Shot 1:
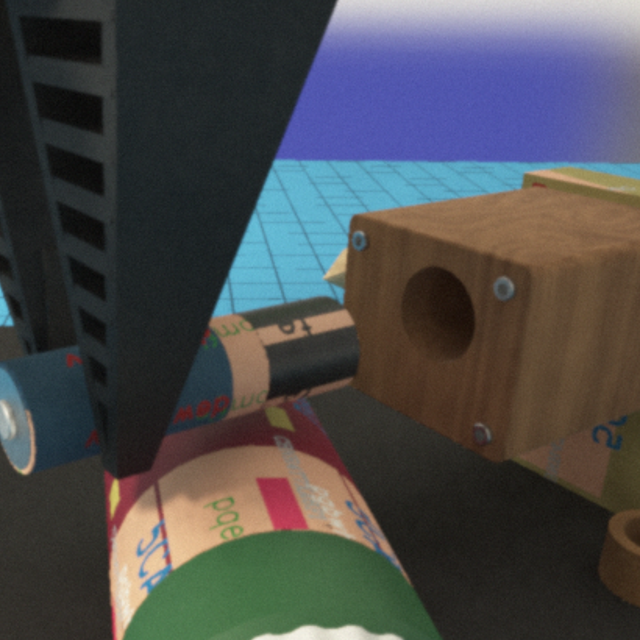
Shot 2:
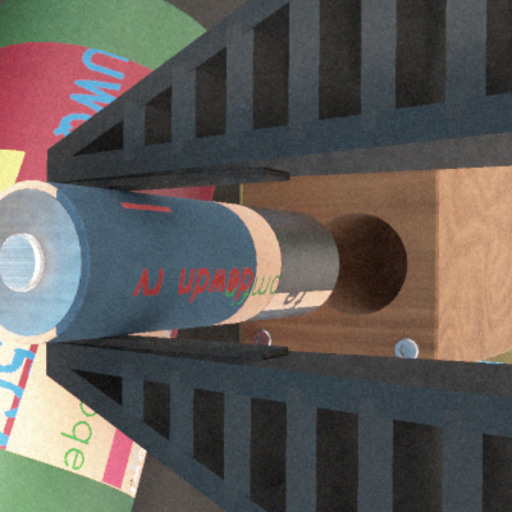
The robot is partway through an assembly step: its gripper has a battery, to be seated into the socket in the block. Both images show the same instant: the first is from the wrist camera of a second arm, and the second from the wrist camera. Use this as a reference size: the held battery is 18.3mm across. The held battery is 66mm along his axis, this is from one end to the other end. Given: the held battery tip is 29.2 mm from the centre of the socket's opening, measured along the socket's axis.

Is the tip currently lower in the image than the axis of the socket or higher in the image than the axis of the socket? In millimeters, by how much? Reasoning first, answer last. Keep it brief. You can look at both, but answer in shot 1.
Tip at (329, 341), socket at (436, 315)
Gap along the axis ≈ 29.2 mm
Pushed straight in, it lands at (436, 315)
Its miss has a component of 0.4 px toward the bottom of the picture
Scale that way ≈ 4.75 px/mm
Offset = 0.4 / 4.75 = 0.1 mm
Final answer: Lower, 0.1 mm

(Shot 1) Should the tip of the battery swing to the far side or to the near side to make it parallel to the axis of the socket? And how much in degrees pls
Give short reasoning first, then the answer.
If it were straight, the battery would be seen about 52° from end-on
It's seen about 52° from end-on
Its tail end leans 52 - 52 = 0°
Final answer: 0 deg

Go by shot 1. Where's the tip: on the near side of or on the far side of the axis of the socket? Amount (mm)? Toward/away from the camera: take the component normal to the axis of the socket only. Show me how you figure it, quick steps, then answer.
Shot 1: tip at (329, 341), socket at (436, 315)
Shot 2: tip at (290, 263), socket at (355, 264)
Let g be the gap along the axis, d the offset away from shot 1's camera, and s the offset downward in shot 1
s ≈ 0.1 mm
In shot 1 it looks 20.6 mm out along the axis: 0.71 g + 0.71 d = 20.6
In shot 2 it looks 0.0 mm across the axis (down is positive): -0.89 d + 0.46 s = 0.0
Solving: g = 29.0 mm, d = 0.1 mm
Final answer: Far side, 0.1 mm

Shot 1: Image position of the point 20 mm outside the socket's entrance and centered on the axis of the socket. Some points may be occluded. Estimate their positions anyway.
(365, 332)

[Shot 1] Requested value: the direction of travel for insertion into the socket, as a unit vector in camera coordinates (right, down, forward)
[0.84, -0.21, 0.49]

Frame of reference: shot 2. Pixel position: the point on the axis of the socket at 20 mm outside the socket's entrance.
(313, 264)

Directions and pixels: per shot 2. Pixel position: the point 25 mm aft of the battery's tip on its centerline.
(214, 263)

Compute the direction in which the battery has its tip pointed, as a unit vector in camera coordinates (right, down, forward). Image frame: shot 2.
[0.62, 0.00, 0.78]

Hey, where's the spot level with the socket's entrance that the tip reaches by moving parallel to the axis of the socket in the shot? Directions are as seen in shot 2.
(355, 264)

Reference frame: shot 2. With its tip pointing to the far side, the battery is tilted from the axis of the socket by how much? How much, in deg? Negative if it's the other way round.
0
